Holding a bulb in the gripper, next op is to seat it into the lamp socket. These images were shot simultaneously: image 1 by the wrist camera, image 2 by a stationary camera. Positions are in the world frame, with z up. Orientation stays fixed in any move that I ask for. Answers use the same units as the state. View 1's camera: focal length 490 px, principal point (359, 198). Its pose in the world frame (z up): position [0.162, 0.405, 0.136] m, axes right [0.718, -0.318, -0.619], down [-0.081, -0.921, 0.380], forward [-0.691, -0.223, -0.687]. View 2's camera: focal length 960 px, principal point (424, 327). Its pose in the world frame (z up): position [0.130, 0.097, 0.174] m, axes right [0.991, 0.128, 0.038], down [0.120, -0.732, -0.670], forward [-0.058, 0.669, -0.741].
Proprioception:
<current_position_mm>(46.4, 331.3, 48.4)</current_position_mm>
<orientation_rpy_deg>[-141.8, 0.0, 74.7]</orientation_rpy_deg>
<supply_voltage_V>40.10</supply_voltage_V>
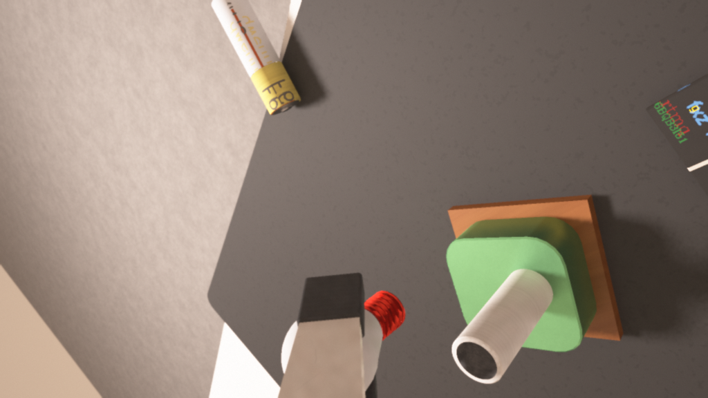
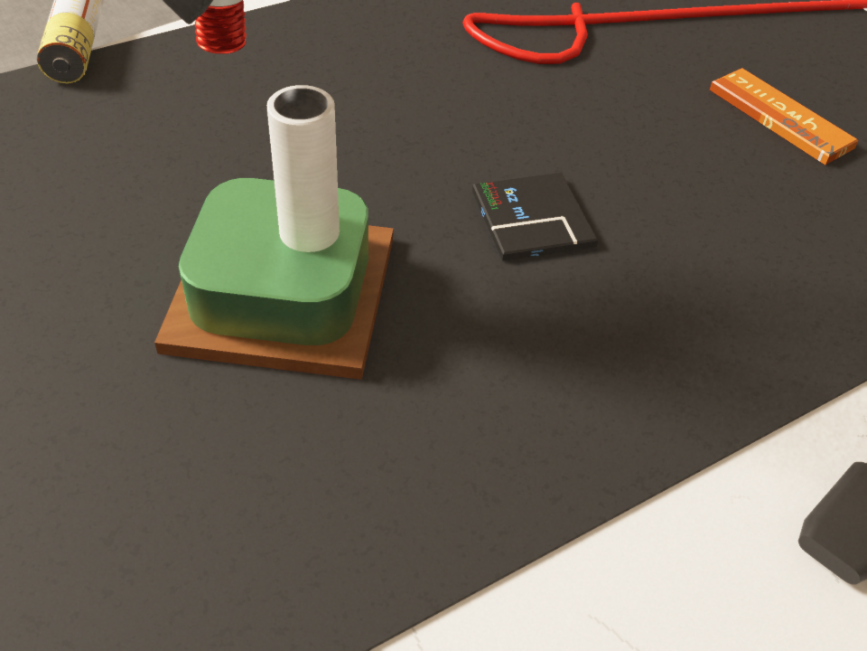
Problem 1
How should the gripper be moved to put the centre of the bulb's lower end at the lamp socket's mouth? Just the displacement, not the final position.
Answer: (26.6, -19.5, -3.4)

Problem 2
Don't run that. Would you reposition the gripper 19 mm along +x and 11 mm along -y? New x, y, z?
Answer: (65.4, 320.3, 48.4)
